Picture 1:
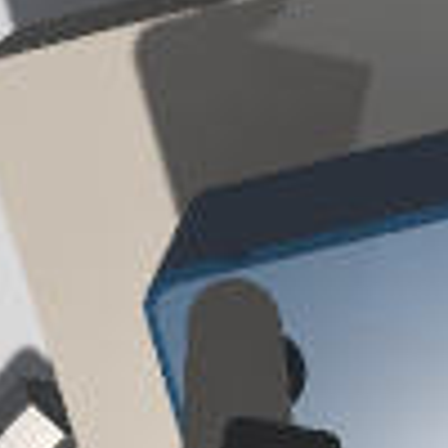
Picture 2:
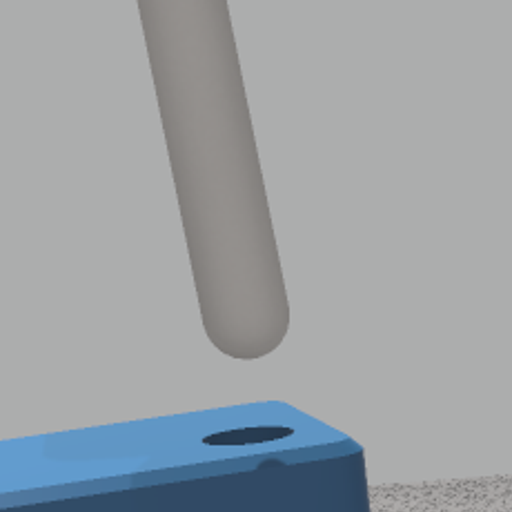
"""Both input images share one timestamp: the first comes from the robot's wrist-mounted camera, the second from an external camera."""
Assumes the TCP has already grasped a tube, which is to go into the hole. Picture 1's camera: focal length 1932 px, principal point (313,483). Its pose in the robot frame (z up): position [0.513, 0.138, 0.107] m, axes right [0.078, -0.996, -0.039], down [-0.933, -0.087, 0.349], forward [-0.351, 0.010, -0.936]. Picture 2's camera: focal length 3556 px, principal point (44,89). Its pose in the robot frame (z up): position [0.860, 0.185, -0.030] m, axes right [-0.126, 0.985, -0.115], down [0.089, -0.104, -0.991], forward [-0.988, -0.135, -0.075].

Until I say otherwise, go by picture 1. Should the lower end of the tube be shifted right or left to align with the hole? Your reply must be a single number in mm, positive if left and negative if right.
-4.4
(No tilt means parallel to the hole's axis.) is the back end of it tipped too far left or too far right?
right
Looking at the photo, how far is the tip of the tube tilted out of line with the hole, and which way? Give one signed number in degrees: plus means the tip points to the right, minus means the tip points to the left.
-5°
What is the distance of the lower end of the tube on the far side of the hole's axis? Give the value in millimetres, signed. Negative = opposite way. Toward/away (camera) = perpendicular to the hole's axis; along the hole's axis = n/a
-9.4
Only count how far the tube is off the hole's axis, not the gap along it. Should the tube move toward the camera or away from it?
away
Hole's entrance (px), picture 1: (258,372)
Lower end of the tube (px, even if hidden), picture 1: (233,311)
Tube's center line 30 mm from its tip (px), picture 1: (237,407)
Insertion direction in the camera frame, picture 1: [0.04, -0.35, 0.94]
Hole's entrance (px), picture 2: (248,435)
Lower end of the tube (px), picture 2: (254,357)
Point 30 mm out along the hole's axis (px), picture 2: (219,184)
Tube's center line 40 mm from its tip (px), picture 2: (185,16)
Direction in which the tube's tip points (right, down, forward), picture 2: [0.20, 0.98, 0.04]
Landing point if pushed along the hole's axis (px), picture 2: (264,449)
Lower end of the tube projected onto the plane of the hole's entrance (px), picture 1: (241,286)
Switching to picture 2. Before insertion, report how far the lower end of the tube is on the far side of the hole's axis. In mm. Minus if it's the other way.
-10.2
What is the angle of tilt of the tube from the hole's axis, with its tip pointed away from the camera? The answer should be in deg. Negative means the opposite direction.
-2
